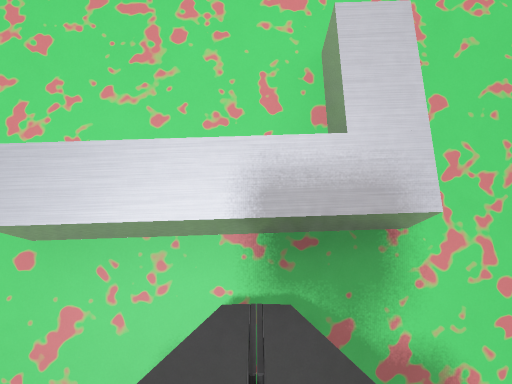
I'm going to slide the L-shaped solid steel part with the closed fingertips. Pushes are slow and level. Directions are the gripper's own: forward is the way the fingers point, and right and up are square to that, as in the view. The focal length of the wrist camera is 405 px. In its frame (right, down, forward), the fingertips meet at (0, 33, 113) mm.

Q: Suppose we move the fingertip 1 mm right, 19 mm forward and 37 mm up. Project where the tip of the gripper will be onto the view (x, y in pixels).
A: (258, 166)

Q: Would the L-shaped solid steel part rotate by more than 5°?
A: No

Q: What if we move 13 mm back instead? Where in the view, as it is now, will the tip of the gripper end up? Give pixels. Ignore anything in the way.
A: (256, 335)

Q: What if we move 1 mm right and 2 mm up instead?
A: (259, 301)
